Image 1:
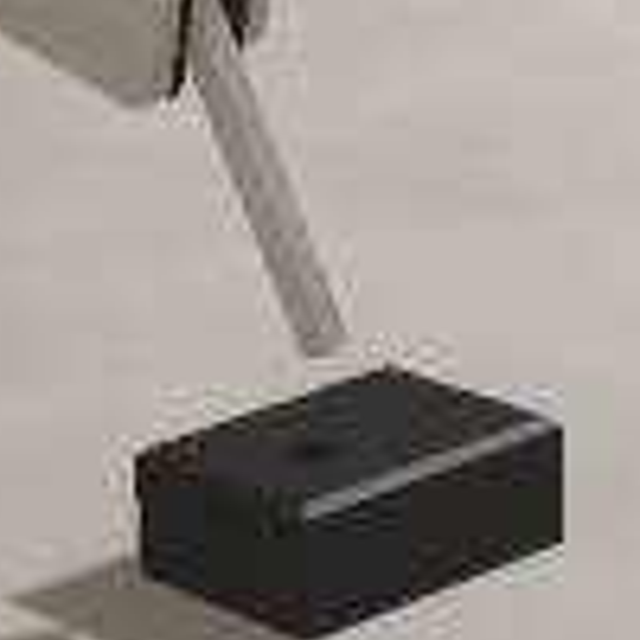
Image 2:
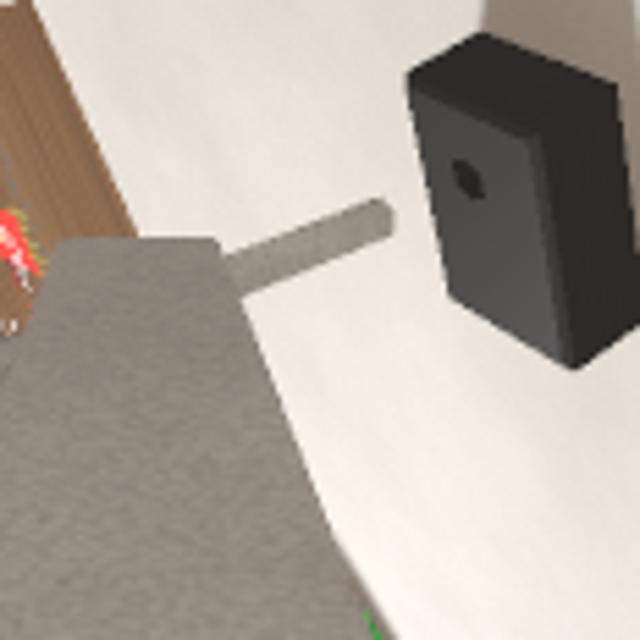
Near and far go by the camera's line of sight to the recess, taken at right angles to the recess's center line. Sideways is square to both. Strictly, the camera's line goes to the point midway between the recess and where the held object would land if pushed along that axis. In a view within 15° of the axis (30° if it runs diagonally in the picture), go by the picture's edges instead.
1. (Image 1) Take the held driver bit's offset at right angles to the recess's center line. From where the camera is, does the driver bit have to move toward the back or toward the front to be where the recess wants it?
back
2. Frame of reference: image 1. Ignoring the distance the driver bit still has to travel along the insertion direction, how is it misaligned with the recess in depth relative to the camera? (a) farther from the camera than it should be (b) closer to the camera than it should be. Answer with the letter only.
b
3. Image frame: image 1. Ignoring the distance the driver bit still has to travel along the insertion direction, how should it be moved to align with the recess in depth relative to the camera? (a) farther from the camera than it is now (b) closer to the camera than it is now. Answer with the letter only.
a
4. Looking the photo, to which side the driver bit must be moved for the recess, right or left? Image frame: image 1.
Left
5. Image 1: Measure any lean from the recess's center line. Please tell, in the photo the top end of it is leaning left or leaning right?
left
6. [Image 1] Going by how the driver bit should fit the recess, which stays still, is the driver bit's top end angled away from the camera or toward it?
The top end is angled 4 degrees toward the camera.
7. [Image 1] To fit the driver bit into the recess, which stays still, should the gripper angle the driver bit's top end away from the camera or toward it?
Angle the top end 4 degrees away from the camera.
